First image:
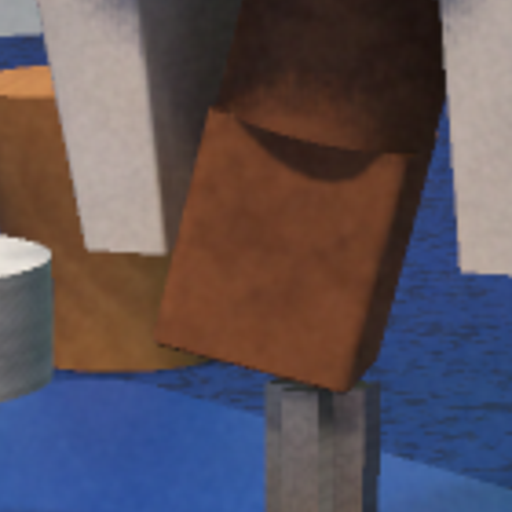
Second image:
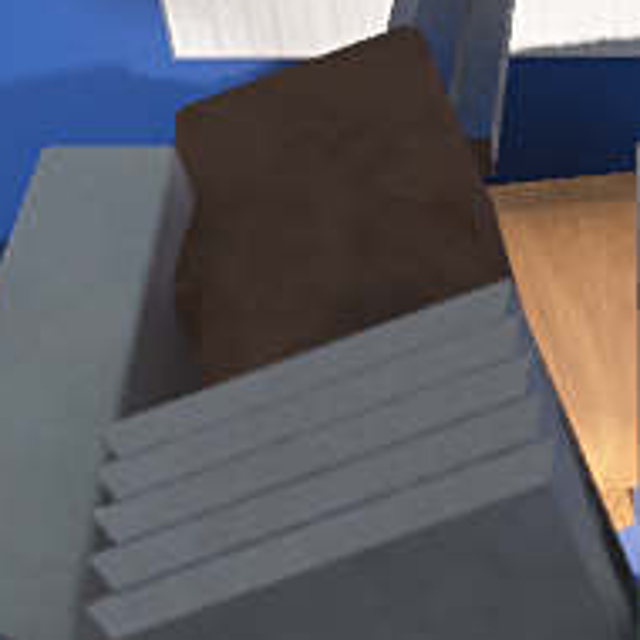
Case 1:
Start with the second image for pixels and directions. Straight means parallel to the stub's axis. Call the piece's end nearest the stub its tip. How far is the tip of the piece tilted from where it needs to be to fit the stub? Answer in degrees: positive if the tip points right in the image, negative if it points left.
-12°
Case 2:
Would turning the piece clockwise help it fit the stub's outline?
Yes.
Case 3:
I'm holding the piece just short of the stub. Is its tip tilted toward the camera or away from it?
Away from the camera.
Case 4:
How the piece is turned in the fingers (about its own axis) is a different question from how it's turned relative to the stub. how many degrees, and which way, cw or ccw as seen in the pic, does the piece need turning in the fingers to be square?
15° cw
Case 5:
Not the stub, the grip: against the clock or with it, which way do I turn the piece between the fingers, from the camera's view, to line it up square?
with
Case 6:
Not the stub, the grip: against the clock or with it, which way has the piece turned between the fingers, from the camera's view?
against
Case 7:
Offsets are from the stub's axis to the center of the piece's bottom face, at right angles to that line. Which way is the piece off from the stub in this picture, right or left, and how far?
Left, 6.1 mm
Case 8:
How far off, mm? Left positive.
6.1 mm
